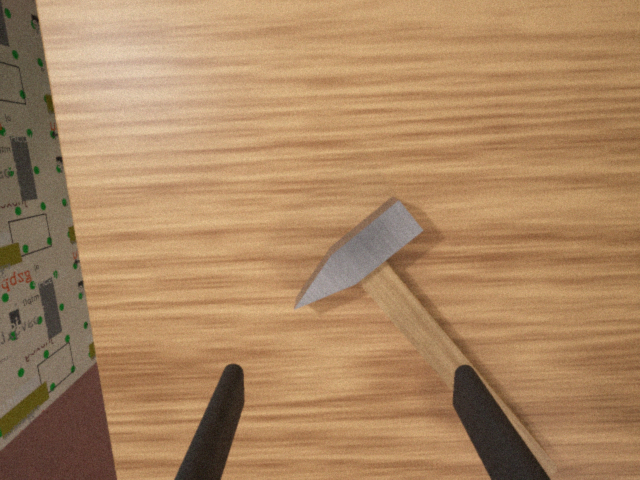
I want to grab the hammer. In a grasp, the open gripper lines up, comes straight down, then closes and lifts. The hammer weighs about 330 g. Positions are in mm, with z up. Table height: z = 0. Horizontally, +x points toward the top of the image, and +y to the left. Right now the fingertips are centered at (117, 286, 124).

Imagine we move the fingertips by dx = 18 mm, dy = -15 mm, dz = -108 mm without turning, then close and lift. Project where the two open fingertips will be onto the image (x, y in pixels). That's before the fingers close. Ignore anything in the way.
(299, 264) and (425, 265)

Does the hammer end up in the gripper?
Yes

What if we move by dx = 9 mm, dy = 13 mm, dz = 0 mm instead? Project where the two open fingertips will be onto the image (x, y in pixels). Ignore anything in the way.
(207, 363) and (418, 364)

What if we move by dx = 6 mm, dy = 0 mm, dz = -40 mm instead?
(259, 328) and (427, 329)

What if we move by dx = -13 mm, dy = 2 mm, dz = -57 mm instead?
(261, 349) and (413, 350)

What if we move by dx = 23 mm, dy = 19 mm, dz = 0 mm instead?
(188, 329) and (403, 329)

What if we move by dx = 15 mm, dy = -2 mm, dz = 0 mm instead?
(247, 350) and (460, 351)

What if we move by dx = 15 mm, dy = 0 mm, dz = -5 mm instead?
(245, 343) and (451, 344)

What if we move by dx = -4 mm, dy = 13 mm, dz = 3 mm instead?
(208, 400) and (420, 401)

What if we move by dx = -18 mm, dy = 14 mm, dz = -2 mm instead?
(210, 427) and (412, 428)
